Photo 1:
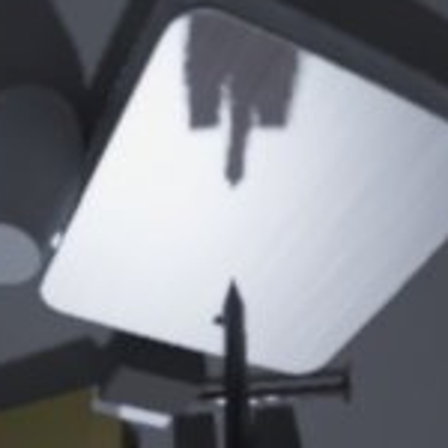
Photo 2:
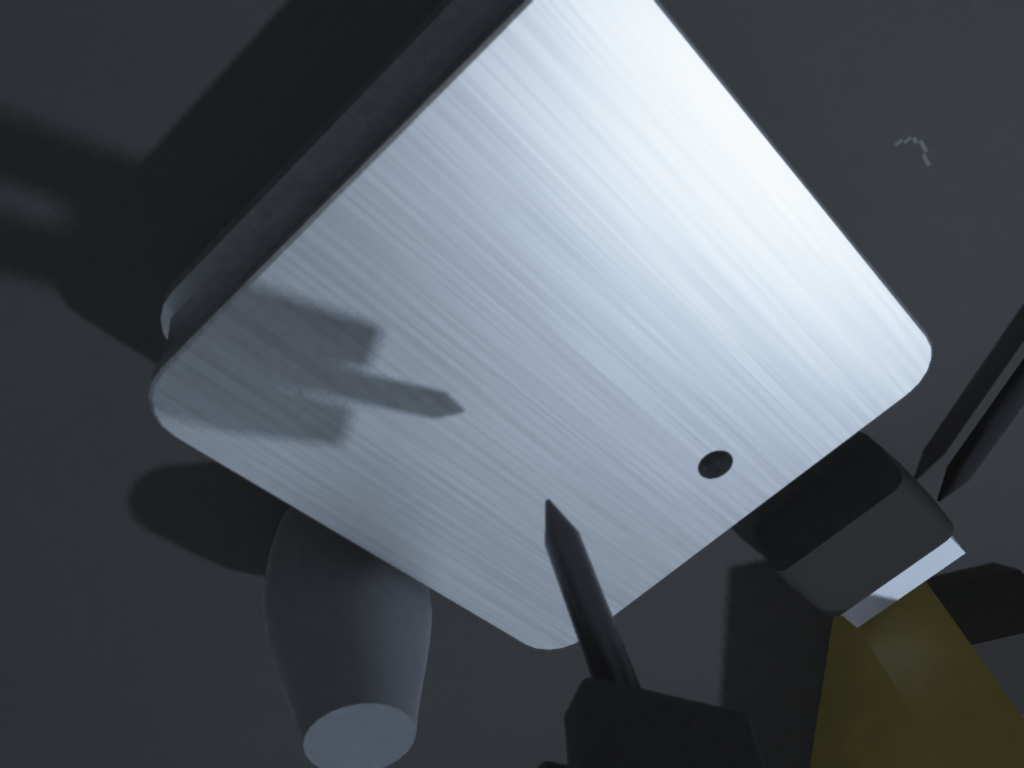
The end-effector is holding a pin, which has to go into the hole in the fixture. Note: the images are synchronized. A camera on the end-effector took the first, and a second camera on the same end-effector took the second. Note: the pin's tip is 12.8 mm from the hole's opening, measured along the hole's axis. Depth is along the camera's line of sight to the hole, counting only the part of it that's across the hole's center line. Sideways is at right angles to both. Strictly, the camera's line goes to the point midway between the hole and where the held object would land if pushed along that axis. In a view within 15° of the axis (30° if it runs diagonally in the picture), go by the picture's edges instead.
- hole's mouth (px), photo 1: (222, 319)
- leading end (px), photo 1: (232, 277)
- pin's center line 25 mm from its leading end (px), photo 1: (237, 412)
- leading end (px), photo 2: (547, 501)
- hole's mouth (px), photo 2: (715, 464)
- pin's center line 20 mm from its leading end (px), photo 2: (604, 652)
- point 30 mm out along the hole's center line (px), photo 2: (817, 649)
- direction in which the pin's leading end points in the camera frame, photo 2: [-0.24, -0.62, 0.75]
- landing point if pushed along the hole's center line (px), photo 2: (523, 428)
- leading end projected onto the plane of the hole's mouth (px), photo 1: (226, 225)
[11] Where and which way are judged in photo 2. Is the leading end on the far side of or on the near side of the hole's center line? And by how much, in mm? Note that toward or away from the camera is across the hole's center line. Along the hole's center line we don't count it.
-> near side, 18 mm
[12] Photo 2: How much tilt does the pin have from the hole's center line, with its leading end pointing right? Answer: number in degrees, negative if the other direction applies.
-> -1
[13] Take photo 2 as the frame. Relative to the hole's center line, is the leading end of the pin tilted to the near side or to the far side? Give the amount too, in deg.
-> near side, 4 deg
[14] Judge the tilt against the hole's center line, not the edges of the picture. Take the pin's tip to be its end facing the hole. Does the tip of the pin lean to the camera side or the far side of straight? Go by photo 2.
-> It leans to the camera side, by 4°.
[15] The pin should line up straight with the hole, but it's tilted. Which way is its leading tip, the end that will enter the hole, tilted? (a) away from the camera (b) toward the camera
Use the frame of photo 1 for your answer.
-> b
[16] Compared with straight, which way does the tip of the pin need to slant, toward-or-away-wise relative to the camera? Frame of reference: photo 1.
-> Away from the camera
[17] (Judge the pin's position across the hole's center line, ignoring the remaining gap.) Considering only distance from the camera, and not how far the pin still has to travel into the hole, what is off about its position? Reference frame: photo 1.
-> It is too close to the camera
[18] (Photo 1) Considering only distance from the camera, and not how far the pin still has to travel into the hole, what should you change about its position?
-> Move it farther from the camera
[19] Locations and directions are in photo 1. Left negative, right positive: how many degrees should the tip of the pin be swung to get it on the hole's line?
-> -3°
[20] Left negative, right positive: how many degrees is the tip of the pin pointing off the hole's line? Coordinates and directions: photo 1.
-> 3°
